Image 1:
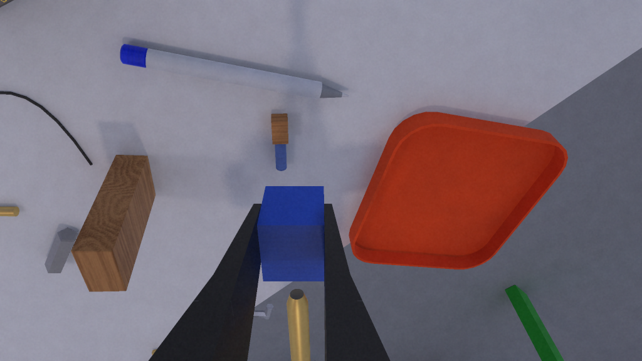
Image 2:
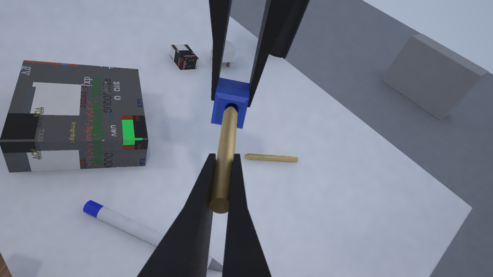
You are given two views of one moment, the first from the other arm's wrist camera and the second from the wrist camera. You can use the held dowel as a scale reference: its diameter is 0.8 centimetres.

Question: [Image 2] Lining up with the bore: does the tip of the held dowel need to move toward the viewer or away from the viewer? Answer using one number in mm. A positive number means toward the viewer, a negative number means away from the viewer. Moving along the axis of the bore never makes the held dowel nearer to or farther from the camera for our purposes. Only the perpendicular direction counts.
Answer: -4.1
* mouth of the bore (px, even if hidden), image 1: x=298, y=268
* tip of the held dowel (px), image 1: x=296, y=294
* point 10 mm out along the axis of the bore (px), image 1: x=299, y=287
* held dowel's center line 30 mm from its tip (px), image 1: x=300, y=346
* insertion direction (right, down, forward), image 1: [0.00, -0.85, -0.53]
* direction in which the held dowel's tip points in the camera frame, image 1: [-0.01, -0.85, -0.53]
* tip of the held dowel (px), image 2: x=230, y=110
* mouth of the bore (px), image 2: x=231, y=109
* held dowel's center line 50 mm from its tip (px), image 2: x=225, y=162
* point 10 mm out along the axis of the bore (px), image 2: x=230, y=117
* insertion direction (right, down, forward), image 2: [0.02, -0.53, 0.85]
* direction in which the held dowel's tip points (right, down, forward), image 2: [0.01, -0.53, 0.85]
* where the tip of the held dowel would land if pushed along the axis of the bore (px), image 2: x=231, y=103
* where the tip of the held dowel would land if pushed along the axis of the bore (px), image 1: x=296, y=276
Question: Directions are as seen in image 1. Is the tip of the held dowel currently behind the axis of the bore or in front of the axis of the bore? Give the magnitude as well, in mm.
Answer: in front, 4.0 mm
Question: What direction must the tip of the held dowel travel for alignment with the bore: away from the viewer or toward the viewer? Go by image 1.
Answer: away
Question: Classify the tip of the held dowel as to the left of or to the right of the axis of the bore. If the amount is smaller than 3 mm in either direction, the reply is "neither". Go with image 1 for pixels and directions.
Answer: neither
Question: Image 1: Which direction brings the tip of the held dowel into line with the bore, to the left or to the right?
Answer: right
